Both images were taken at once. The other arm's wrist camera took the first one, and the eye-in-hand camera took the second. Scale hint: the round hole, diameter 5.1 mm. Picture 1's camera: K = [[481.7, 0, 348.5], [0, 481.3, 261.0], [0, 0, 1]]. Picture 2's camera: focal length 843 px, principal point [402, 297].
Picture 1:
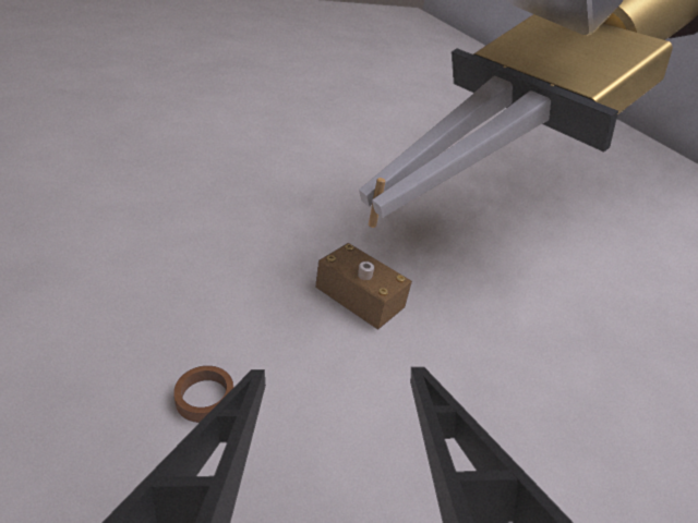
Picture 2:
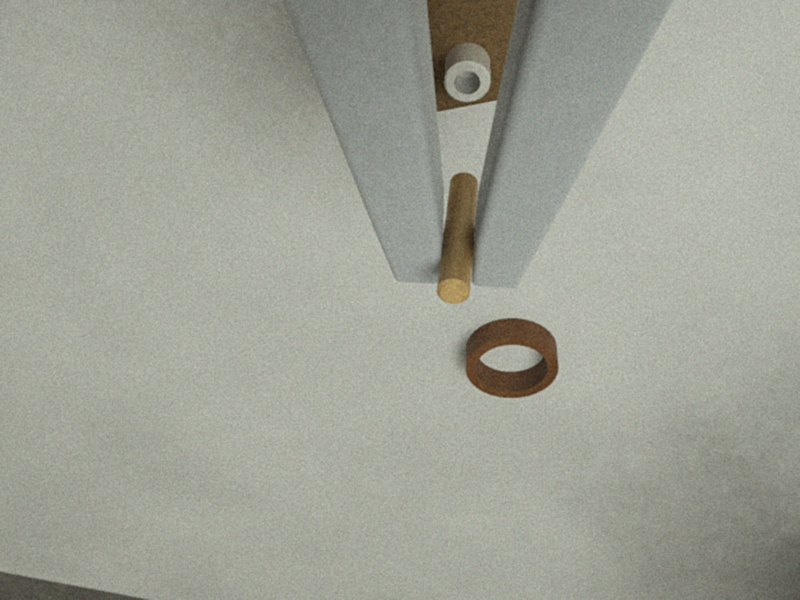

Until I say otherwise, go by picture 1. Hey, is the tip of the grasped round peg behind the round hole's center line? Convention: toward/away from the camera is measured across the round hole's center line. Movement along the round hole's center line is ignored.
no
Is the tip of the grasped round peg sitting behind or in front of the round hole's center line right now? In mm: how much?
1.1 mm in front
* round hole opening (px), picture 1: [366, 265]
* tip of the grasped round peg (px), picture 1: [372, 225]
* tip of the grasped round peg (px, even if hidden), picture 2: [464, 182]
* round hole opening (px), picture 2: [467, 82]
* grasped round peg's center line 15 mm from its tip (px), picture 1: [376, 202]
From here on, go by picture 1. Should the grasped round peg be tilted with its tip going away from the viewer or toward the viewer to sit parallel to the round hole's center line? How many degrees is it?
4° away
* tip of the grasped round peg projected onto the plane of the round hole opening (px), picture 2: [466, 90]
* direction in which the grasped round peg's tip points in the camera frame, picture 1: [-0.14, 0.82, 0.56]
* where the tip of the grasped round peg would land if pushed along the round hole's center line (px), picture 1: [364, 266]
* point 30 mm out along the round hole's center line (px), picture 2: [465, 175]
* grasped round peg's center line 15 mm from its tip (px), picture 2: [458, 236]
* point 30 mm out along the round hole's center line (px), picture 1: [374, 224]
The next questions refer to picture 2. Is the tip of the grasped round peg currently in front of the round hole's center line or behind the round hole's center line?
behind
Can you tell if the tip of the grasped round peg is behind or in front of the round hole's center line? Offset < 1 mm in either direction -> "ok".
behind
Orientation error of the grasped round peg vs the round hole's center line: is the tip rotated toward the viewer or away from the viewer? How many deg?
3° away
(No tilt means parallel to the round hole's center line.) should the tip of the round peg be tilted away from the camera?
no
